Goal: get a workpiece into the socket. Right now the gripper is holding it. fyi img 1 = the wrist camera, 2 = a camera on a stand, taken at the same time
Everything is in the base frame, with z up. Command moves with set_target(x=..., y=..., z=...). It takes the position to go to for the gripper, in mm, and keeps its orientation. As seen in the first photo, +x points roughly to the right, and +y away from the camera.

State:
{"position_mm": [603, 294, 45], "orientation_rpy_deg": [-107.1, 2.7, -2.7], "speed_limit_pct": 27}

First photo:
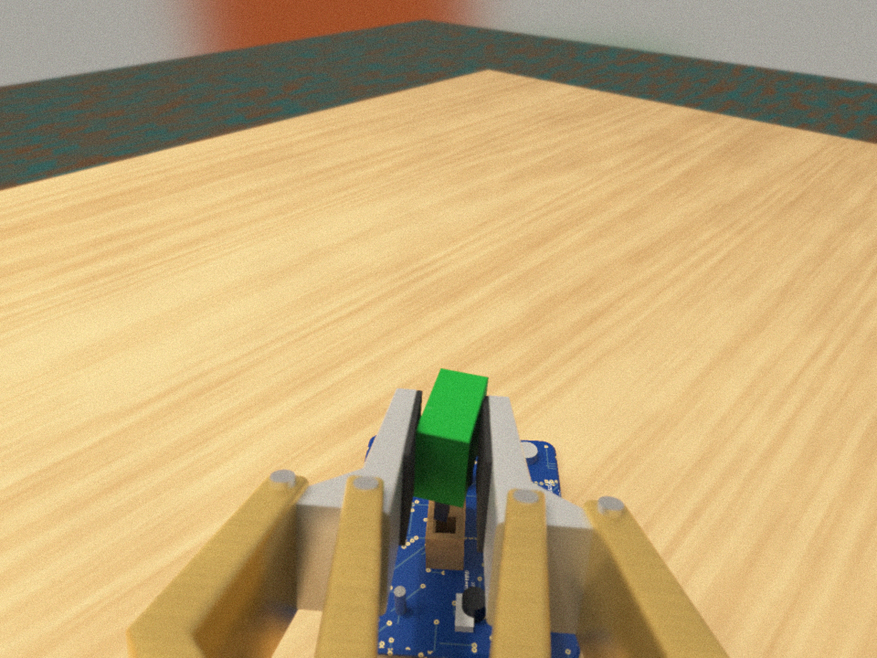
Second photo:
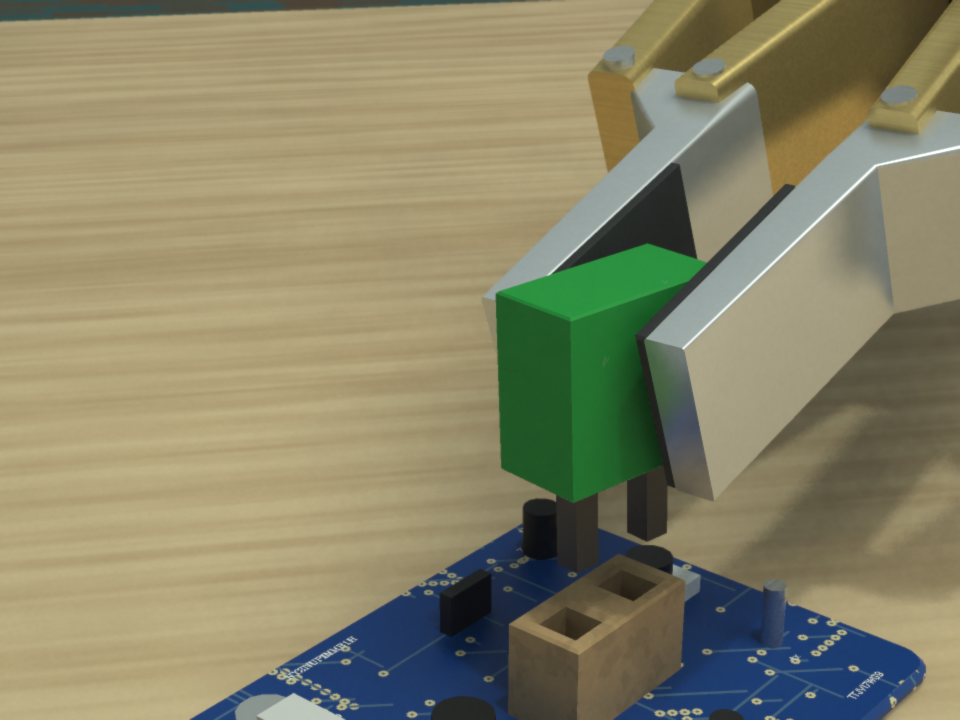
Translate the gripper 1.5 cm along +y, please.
set_target(x=603, y=309, z=45)
